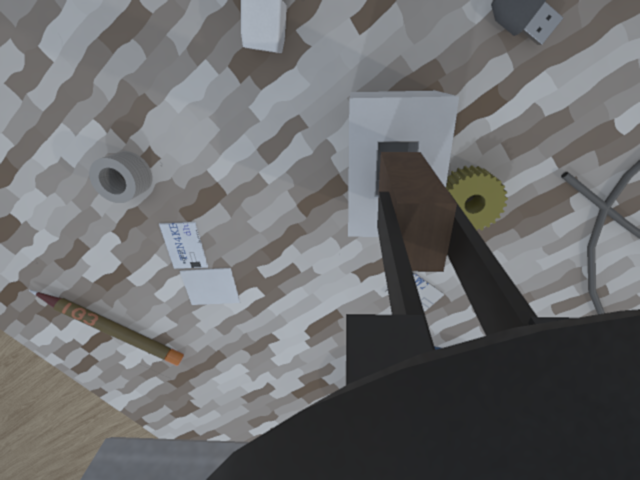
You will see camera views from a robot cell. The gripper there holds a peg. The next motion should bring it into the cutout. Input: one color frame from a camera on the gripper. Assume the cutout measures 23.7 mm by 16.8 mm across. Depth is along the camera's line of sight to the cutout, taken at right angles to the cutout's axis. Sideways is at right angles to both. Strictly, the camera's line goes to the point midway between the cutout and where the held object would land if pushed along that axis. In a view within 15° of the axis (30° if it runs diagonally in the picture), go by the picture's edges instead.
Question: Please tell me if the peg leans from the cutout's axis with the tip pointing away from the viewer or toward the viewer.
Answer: Toward
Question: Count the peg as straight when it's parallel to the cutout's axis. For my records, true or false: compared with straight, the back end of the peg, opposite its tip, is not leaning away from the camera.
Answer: False
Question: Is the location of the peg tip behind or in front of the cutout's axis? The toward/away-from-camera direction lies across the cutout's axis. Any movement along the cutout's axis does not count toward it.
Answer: Behind
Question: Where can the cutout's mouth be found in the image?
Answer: (396, 170)
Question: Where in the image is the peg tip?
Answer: (398, 178)
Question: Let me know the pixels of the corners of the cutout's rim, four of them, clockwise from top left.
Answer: (378, 142), (418, 142), (412, 195), (375, 195)
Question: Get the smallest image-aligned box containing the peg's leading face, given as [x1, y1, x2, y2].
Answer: [377, 151, 420, 203]
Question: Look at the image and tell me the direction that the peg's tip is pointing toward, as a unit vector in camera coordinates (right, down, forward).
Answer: [0.05, -0.52, 0.85]
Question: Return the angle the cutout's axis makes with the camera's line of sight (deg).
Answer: 16
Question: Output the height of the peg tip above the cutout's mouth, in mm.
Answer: 2.8
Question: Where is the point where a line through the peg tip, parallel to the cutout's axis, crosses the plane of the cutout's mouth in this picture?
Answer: (397, 177)
